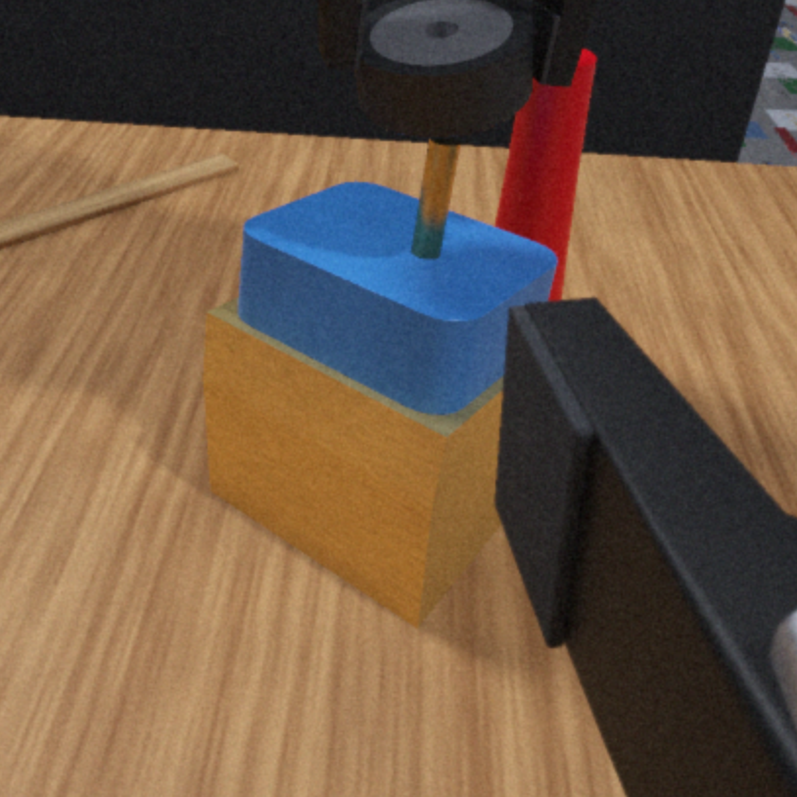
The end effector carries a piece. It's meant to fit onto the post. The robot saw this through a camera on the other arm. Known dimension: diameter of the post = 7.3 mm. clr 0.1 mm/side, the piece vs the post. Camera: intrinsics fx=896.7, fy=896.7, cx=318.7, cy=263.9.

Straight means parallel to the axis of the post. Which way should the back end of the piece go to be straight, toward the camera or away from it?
Away from the camera, by 17°.
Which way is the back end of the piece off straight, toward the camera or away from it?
Toward the camera, by 17°.
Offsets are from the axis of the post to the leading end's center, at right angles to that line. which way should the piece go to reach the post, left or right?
right
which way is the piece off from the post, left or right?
left
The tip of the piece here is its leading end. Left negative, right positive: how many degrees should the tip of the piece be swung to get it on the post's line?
-12°
